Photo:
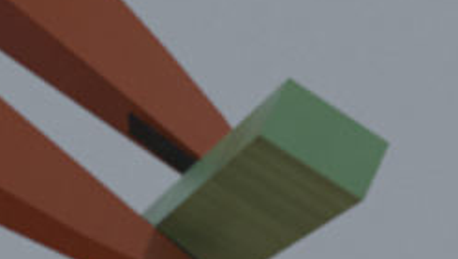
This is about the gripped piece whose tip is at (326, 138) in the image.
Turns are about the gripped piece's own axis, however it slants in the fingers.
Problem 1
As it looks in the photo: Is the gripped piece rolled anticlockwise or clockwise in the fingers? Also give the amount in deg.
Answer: 19 deg anticlockwise
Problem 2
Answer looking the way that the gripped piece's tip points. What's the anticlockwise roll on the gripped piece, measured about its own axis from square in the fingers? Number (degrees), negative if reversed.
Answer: -19
